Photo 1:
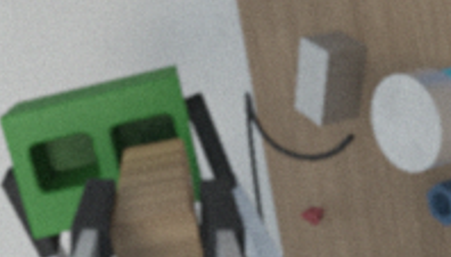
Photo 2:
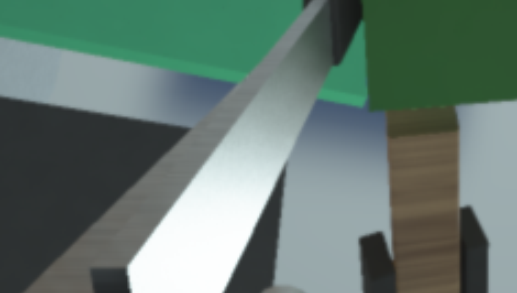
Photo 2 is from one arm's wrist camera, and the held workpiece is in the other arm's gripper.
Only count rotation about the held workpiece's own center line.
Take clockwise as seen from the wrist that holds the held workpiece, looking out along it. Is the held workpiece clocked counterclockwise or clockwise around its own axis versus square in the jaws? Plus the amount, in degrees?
12° counterclockwise
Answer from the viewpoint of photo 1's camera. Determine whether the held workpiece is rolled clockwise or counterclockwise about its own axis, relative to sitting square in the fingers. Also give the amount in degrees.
12° counterclockwise
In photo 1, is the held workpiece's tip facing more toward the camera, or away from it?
away
